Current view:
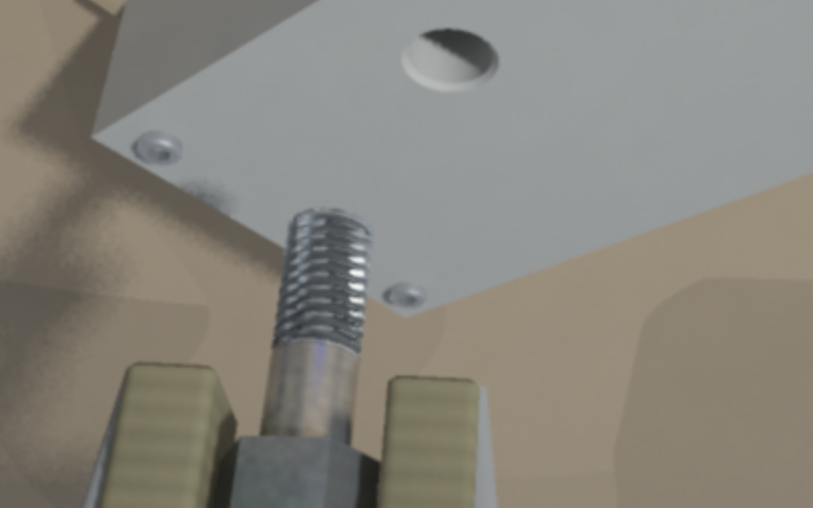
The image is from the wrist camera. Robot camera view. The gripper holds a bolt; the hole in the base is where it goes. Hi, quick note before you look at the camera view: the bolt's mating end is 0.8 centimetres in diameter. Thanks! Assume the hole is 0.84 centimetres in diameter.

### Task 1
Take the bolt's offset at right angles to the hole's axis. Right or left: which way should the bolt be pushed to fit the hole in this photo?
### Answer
It should be pushed to the right.
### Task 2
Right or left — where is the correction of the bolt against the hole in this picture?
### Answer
Right
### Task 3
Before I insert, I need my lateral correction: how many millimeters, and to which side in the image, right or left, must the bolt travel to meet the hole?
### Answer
10 mm, right
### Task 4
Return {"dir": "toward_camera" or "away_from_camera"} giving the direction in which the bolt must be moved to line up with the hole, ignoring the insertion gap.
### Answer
{"dir": "toward_camera"}
